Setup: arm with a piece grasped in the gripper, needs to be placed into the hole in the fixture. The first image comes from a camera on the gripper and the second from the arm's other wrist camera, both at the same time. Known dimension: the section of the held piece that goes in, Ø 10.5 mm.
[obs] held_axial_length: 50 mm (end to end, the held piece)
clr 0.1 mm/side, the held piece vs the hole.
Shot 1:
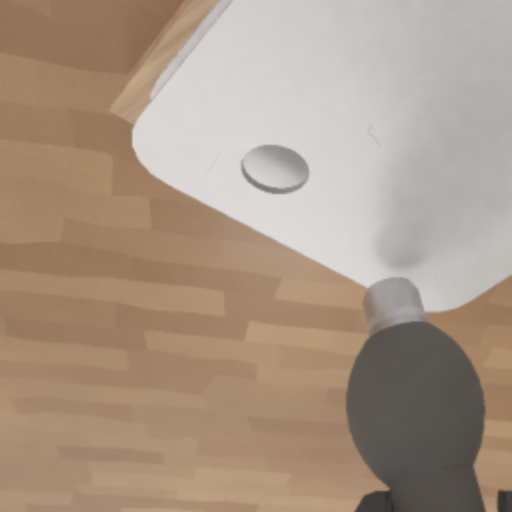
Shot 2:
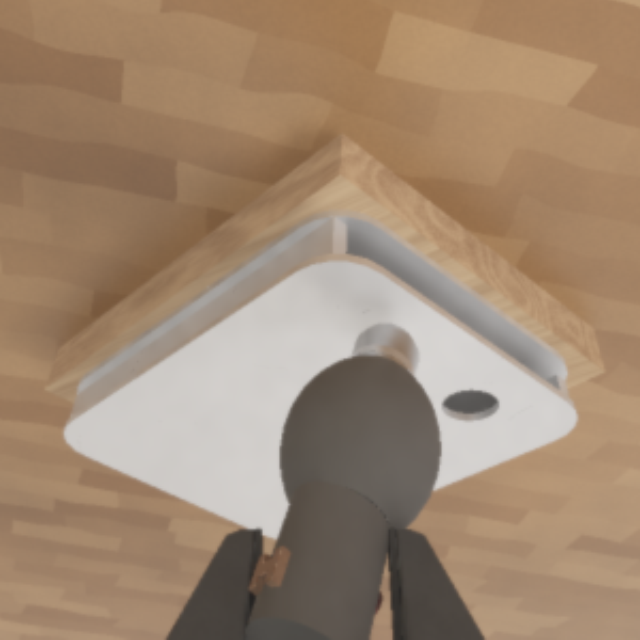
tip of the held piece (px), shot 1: [388, 288]
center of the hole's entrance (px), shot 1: [275, 170]
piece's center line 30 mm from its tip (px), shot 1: [428, 460]
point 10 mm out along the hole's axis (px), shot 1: [265, 216]
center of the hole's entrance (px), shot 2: [470, 405]
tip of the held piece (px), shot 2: [389, 343]
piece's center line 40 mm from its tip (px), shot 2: [325, 572]
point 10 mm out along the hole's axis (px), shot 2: [475, 456]
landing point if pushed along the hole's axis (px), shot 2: [388, 319]
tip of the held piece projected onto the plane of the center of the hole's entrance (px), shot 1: [389, 268]
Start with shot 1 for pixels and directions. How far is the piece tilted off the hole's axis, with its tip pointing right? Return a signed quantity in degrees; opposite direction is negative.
-14
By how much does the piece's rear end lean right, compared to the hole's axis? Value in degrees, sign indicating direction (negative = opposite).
14
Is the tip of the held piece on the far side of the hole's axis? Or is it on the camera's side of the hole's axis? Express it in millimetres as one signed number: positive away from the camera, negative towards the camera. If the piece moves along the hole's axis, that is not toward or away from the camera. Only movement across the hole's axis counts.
22
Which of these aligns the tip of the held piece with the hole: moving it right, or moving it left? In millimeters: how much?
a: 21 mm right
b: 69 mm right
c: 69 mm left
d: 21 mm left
d
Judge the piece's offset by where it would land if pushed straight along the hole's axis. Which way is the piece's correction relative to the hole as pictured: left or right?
Left
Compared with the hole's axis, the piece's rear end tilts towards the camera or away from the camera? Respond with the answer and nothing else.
away
